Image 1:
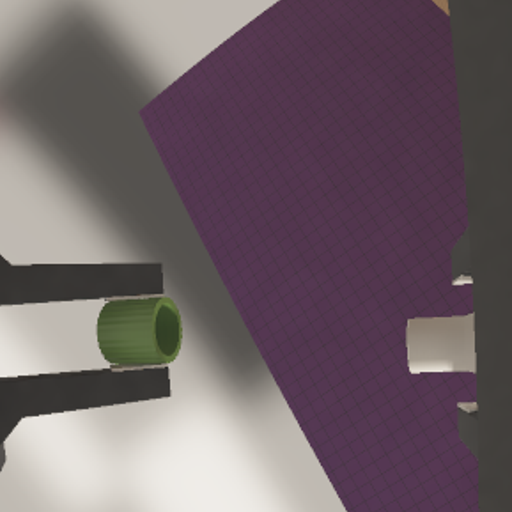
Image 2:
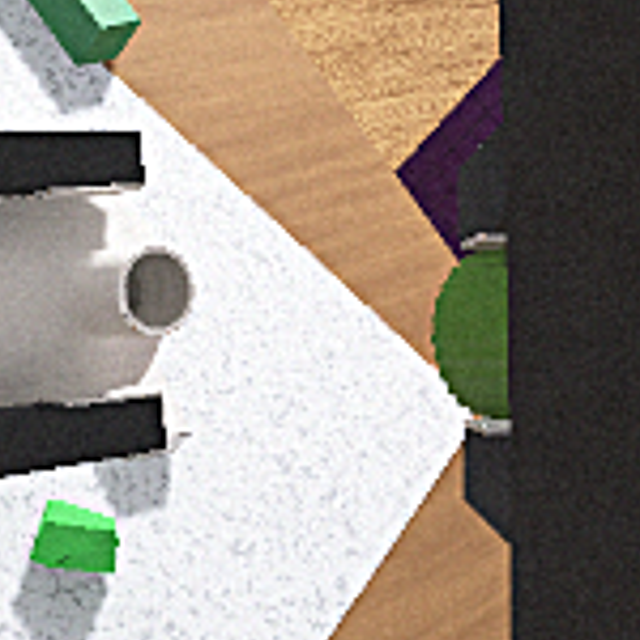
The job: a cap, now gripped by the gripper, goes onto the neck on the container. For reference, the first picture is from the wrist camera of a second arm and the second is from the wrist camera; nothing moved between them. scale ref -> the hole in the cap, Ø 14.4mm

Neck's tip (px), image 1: [409, 345]
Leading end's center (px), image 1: [167, 329]
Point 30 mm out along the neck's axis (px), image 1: [292, 350]
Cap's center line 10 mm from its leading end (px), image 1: [136, 331]
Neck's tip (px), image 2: [157, 290]
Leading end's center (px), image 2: [493, 333]
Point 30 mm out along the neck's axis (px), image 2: [288, 281]
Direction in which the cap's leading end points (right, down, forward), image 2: [-0.58, 0.02, 0.82]
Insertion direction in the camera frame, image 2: [-0.58, 0.02, 0.82]
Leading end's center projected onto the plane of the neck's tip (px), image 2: [158, 339]
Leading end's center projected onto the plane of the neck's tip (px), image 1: [408, 317]
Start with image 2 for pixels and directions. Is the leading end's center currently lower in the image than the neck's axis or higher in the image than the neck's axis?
Lower
